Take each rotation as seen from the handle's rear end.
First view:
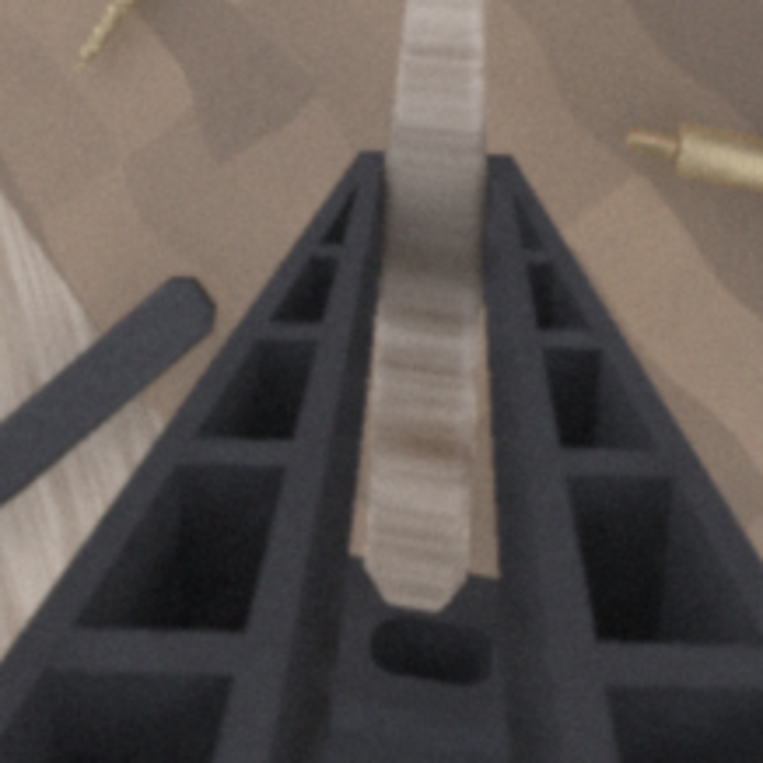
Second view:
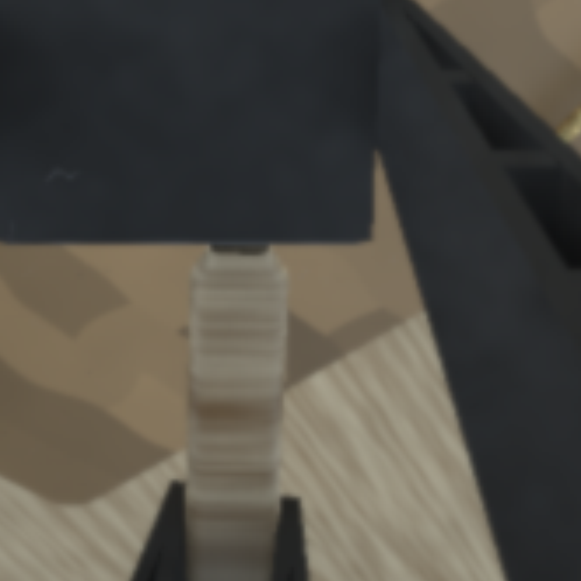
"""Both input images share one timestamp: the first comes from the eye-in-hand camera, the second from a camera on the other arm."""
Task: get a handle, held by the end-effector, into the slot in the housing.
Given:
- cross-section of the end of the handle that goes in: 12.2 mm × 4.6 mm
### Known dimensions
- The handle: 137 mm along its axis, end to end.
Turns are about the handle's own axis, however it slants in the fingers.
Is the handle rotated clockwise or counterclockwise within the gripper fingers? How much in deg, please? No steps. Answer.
clockwise, 9.5°
